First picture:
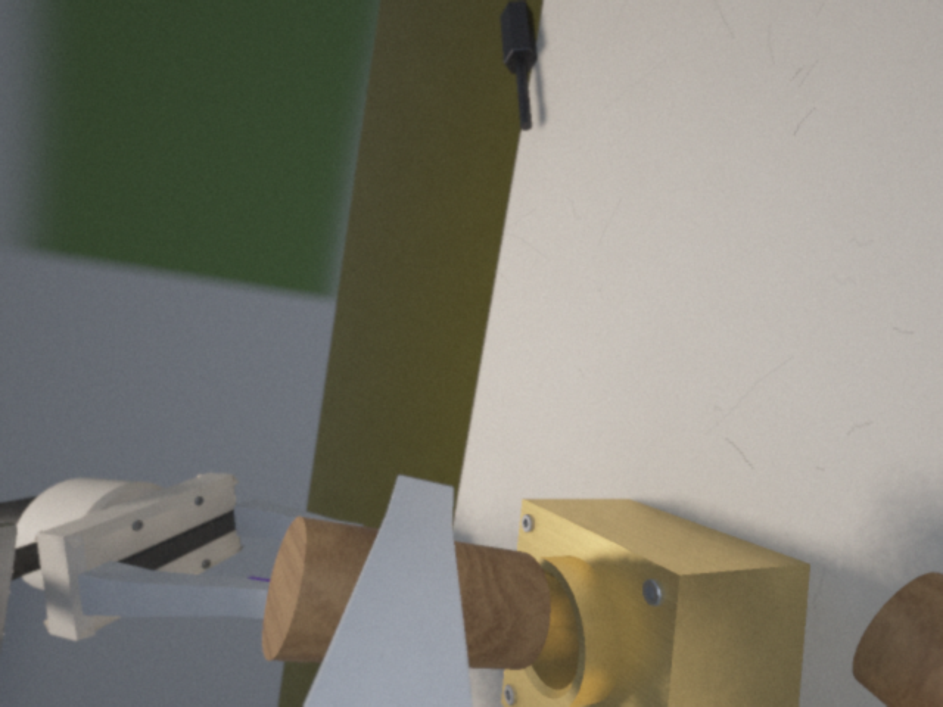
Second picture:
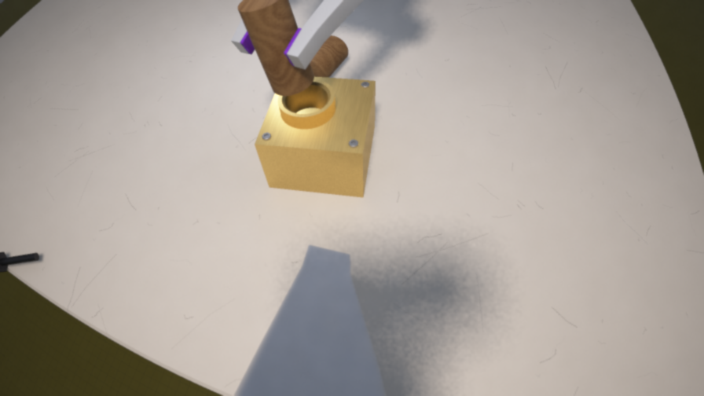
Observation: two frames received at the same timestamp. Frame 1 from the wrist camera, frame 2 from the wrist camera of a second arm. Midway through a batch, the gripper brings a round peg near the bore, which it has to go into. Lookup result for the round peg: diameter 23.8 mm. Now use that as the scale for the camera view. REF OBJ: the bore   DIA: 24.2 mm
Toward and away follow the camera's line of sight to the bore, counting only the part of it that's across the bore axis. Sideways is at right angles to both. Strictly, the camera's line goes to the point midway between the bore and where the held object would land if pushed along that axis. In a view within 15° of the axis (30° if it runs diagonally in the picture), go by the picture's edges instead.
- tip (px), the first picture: (516, 607)
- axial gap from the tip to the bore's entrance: 8.8 mm
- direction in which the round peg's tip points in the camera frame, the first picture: [0.86, 0.28, 0.43]

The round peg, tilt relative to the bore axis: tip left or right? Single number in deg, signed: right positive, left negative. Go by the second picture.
9
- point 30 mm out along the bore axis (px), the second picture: (299, 52)
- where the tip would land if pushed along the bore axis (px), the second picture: (295, 93)
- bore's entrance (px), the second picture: (306, 96)

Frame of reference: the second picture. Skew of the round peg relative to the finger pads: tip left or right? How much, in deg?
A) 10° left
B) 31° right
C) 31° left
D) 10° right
D
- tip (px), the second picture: (293, 81)
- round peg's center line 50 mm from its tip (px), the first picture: (290, 585)

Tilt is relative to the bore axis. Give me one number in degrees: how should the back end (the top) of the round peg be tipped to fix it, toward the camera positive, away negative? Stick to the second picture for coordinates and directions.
+5°

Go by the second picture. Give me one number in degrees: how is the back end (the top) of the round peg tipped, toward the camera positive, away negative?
-5°
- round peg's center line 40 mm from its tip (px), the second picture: (268, 18)
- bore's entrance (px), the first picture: (542, 630)

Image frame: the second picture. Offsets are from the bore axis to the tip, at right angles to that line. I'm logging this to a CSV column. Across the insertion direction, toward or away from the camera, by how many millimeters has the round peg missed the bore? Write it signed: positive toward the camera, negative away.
-4.1

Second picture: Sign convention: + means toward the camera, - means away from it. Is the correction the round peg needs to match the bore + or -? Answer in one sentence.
The correction is +.
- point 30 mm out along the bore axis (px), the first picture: (421, 645)
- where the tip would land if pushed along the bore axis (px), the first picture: (550, 604)
